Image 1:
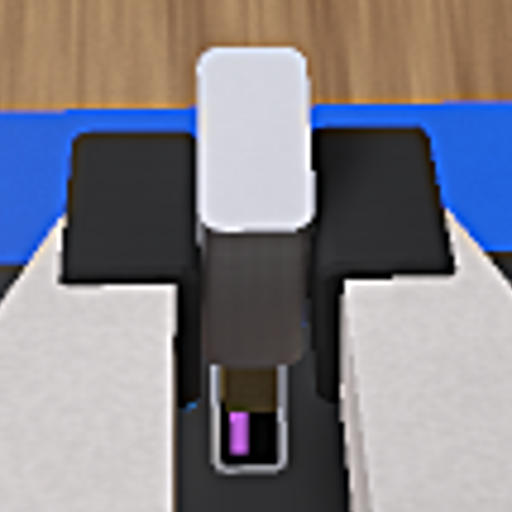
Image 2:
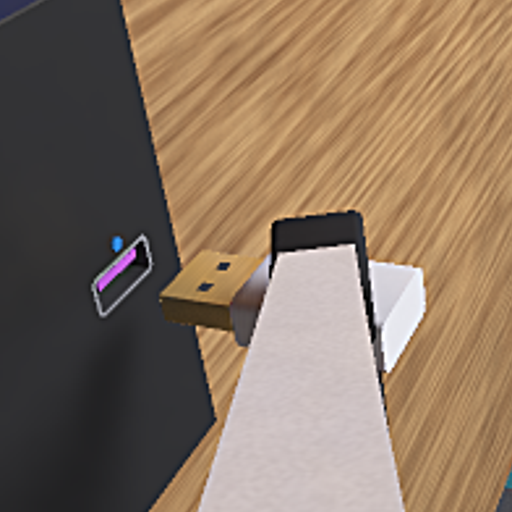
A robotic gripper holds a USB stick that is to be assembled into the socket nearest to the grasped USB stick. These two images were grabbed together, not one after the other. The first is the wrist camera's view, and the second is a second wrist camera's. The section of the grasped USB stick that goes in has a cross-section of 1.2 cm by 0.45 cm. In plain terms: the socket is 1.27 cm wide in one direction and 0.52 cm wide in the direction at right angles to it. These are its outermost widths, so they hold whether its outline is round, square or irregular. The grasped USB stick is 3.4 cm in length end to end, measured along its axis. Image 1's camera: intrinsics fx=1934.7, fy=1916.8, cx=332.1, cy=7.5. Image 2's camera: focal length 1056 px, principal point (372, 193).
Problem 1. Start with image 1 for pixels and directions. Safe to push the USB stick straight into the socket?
Yes. It's lined up and straight, so slide it straight in.
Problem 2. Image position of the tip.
(249, 347)
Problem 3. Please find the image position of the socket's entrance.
(248, 397)
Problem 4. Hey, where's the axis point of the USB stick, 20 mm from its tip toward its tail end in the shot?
(252, 233)
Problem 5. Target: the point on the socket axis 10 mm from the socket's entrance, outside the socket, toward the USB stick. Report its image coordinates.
(249, 349)
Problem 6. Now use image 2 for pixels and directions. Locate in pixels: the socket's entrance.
(123, 275)
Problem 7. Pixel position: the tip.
(182, 284)
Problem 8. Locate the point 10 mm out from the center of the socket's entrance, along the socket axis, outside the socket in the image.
(181, 284)
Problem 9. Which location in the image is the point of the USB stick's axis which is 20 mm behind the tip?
(307, 303)
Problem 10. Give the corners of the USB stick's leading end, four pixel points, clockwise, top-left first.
(200, 249), (206, 274), (163, 321), (157, 295)
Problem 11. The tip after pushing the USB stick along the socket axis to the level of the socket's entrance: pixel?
(123, 275)
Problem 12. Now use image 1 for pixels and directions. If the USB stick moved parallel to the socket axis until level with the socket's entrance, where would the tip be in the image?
(248, 397)
